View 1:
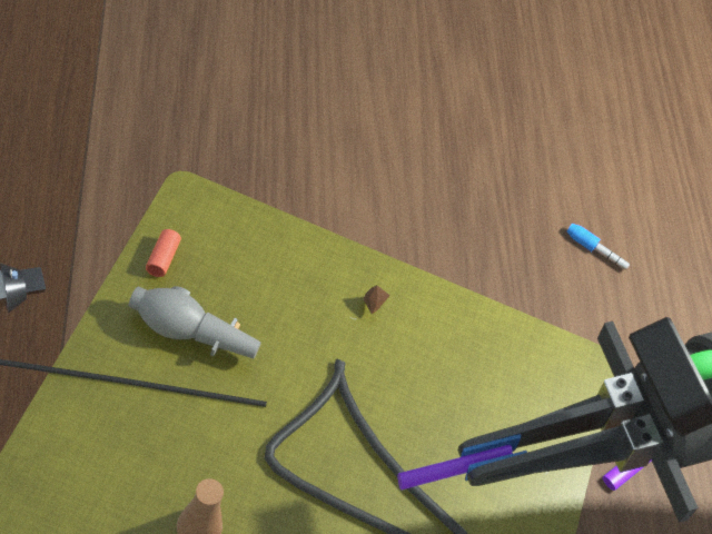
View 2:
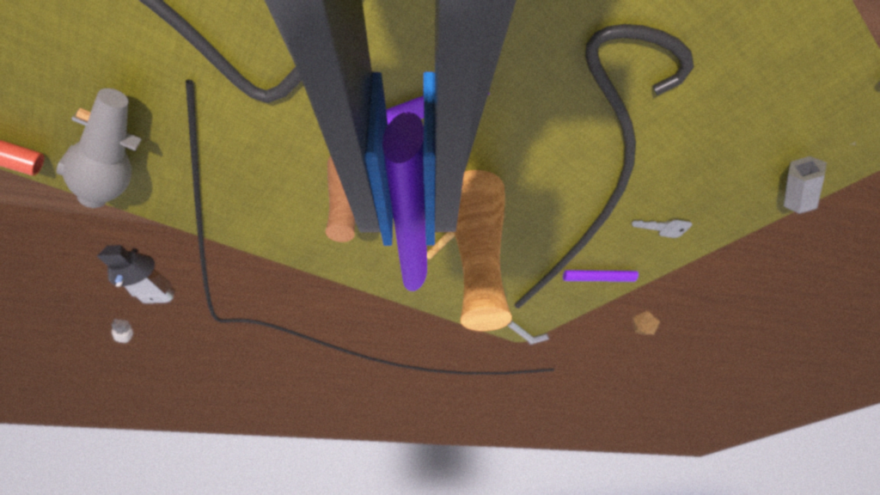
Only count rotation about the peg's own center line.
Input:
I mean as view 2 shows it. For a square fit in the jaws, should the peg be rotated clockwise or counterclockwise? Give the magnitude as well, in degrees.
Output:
counterclockwise, 11°
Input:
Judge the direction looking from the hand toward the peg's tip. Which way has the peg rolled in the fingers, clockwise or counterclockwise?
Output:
clockwise
